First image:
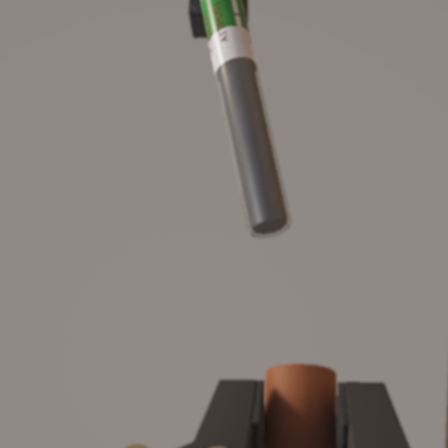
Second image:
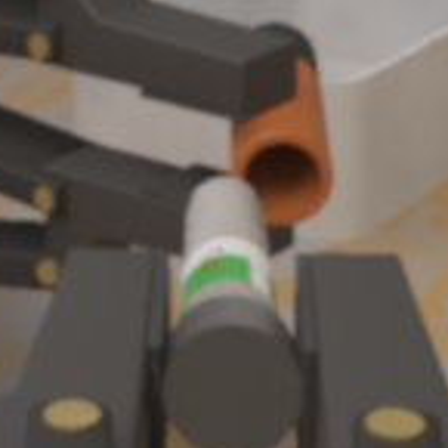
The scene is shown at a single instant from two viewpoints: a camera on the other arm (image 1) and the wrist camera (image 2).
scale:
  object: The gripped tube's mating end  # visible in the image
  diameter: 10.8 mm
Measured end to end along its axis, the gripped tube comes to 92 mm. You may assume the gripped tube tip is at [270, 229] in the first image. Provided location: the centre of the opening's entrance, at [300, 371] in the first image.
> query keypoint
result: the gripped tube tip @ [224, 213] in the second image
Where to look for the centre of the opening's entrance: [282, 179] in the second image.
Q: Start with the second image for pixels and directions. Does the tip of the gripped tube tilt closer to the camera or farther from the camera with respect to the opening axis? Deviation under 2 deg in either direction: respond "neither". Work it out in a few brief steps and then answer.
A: If it were straight, the gripped tube would be seen about 23° from end-on
It's seen about 10° from end-on
Its rear end leans 23 - 10 = 13° closer to the camera, so its tip points farther from the camera
So: farther
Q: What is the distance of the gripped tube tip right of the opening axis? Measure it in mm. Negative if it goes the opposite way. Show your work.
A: Tip at [224, 213], opening at [282, 179]
Gap along the axis ≈ 33.1 mm
Pushed straight in, it lands at [226, 134]
Its miss has a component of 54.6 px left
Scale that way ≈ 6.18 px/mm
Offset = 54.6 / 6.18 = 8.8 mm
So: -8.8
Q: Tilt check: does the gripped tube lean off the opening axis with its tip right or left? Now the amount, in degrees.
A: left, 1 deg
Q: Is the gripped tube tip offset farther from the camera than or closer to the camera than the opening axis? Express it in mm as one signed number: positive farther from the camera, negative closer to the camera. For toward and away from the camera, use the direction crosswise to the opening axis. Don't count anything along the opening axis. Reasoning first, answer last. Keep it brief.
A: The second image: tip at [224, 213], opening at [282, 179]
The first image: tip at [270, 229], opening at [300, 371]
Let g be the gap along the axis, d the offset away from the second image's camera, and s the offset to the right in the second image
s ≈ -8.8 mm
In the second image it looks 4.4 mm out along the axis: 0.37 g + 0.93 d + 0.04 s = 4.4
In the first image it looks 34.3 mm out along the axis: 0.97 g - 0.01 d - 0.24 s = 34.3
Solving: g = 33.1 mm, d = -8.1 mm
So: -8.1
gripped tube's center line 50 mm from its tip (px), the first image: [233, 57]
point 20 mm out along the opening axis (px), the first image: [302, 293]
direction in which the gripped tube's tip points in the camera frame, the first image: [0.16, 0.94, -0.29]
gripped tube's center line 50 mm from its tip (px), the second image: [228, 290]
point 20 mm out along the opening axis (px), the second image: [285, 227]
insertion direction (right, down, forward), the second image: [0.13, -0.34, 0.93]
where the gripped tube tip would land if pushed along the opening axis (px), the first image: [266, 361]
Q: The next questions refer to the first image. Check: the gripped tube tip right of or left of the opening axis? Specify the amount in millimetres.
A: left, 8.0 mm
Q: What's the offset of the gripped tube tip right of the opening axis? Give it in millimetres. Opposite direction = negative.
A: -8.0
